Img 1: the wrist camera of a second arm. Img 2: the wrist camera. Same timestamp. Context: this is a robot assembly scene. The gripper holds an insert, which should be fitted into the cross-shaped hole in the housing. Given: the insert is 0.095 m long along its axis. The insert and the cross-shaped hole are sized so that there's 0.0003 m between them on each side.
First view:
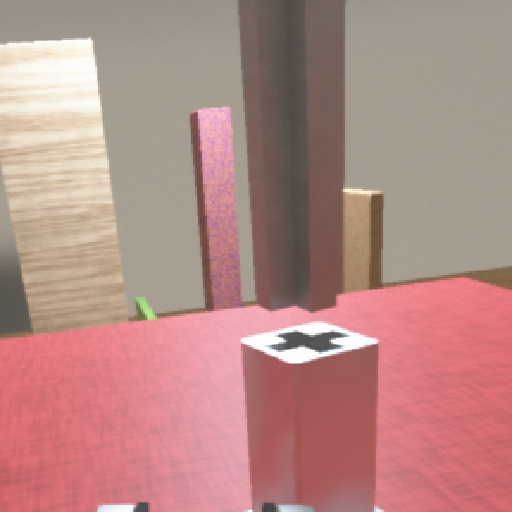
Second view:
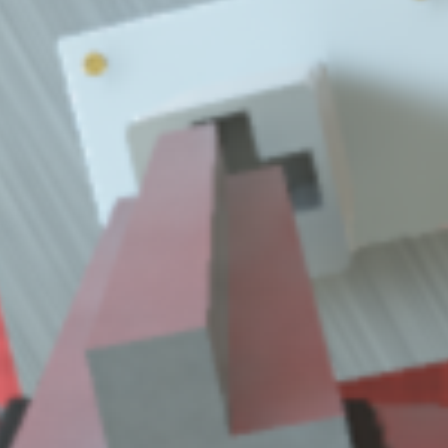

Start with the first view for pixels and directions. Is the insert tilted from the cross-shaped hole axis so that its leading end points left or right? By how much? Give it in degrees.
0°

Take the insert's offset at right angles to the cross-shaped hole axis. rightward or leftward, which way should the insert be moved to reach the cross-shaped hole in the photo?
rightward

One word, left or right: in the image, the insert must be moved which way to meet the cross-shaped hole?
right

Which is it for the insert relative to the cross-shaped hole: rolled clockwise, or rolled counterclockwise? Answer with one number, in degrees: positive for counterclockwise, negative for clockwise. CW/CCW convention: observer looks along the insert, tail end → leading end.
-2

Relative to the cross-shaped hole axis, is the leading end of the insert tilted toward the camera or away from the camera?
Away

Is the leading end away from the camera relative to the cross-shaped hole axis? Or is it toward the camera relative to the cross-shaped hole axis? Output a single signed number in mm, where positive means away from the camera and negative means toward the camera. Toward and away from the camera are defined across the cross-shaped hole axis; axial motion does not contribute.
2.8

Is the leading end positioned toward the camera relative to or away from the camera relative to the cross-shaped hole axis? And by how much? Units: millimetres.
Away, 2.8 mm

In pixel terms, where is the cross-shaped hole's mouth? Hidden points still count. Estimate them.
[307, 340]

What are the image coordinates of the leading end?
[300, 298]

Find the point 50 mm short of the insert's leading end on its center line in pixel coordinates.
[293, 63]

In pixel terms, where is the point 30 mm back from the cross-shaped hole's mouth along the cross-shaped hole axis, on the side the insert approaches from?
[304, 211]

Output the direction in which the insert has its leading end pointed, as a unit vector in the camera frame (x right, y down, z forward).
[0.10, 0.88, 0.46]

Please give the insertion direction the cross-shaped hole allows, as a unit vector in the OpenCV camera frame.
[0.09, 0.92, 0.38]

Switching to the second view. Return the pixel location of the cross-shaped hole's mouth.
[237, 196]

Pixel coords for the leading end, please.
[204, 209]

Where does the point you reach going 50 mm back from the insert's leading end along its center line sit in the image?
[196, 311]

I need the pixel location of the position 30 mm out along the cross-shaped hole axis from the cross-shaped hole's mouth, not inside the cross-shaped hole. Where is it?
[214, 233]

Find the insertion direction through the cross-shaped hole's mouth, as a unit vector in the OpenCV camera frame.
[0.13, -0.13, 0.98]

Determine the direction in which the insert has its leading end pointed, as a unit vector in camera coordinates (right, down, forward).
[0.04, -0.16, 0.99]

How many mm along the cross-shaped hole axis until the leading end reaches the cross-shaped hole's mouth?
9.7 mm

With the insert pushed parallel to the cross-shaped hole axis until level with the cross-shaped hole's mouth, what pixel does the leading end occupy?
[212, 198]

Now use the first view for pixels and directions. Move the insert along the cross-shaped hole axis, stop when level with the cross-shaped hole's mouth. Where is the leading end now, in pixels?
[301, 337]
